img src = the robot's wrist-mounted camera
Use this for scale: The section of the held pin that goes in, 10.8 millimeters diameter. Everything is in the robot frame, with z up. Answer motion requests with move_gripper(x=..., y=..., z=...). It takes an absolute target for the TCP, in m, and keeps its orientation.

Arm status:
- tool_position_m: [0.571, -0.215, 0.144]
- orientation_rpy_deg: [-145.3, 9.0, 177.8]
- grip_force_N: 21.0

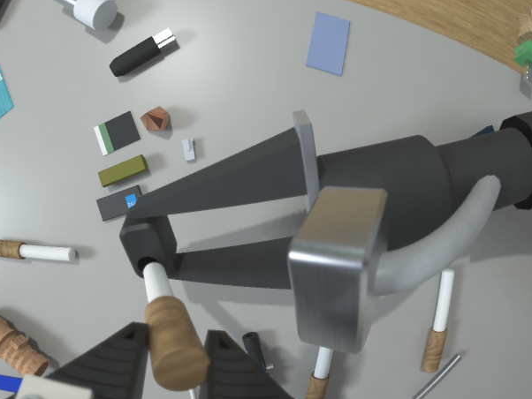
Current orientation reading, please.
[-145.3, 9.0, 177.8]
